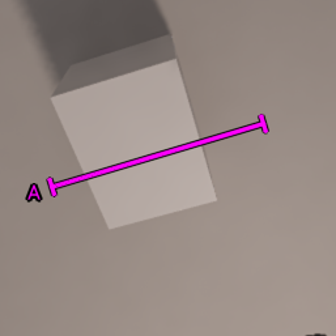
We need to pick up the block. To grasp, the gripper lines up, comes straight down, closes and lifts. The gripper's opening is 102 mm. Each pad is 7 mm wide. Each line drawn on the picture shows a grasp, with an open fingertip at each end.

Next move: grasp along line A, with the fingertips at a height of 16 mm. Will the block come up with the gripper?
Yes.
